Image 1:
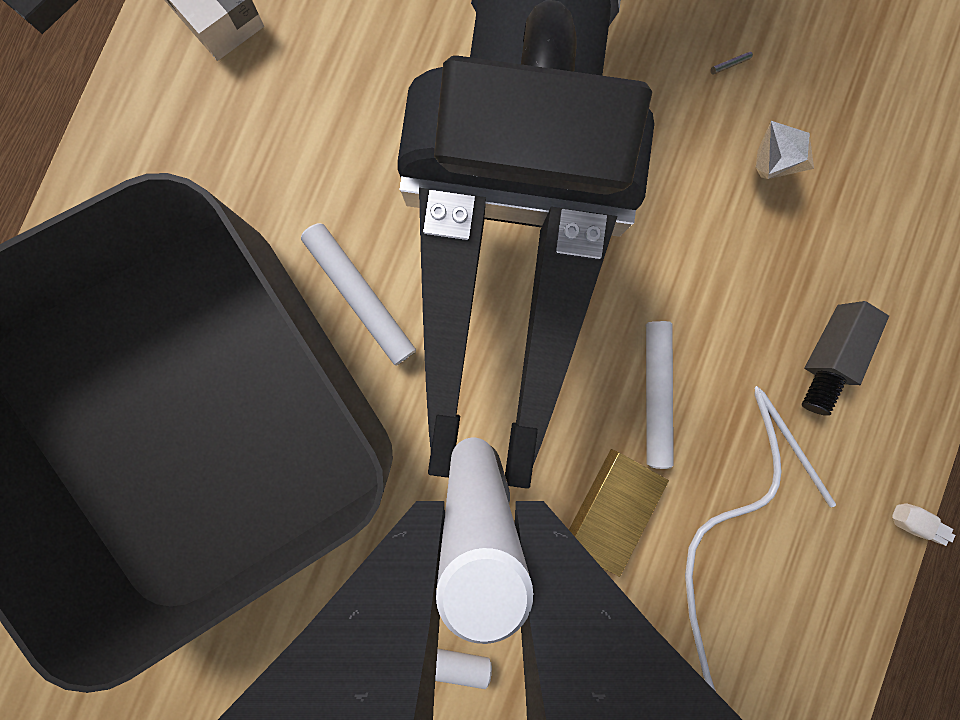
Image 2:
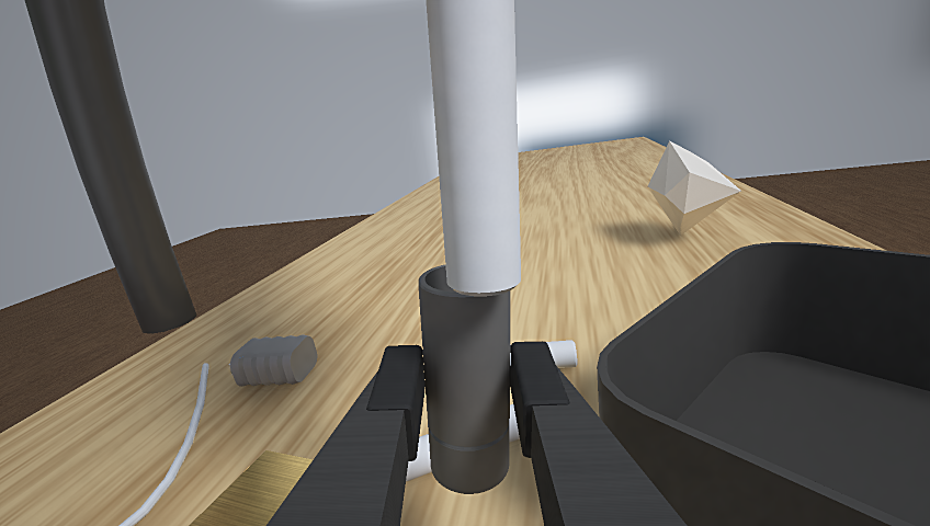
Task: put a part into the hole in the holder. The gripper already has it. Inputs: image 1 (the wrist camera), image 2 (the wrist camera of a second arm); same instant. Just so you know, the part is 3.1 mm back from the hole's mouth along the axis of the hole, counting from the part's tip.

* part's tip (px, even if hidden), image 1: (473, 458)
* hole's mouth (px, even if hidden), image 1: (479, 496)
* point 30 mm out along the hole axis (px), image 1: (480, 526)
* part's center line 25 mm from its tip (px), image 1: (474, 480)
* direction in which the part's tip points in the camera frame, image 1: [-0.04, -0.03, 1.00]
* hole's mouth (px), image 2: (464, 277)
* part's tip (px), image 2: (484, 285)
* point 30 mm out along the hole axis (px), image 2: (460, 141)
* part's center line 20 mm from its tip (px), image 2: (479, 183)
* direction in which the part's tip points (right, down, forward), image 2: [0.06, 0.96, 0.27]
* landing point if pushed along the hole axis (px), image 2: (484, 299)
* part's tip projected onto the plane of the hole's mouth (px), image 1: (473, 456)
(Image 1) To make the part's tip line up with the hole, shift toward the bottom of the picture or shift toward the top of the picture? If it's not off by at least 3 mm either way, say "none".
down
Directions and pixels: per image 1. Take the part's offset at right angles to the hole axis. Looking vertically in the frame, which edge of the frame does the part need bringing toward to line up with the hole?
The bottom edge
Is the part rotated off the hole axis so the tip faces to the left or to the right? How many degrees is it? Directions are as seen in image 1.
1 degree left
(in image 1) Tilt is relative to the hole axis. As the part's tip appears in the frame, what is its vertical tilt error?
Tip tilted up
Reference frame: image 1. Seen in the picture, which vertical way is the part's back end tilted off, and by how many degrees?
Down, 3°
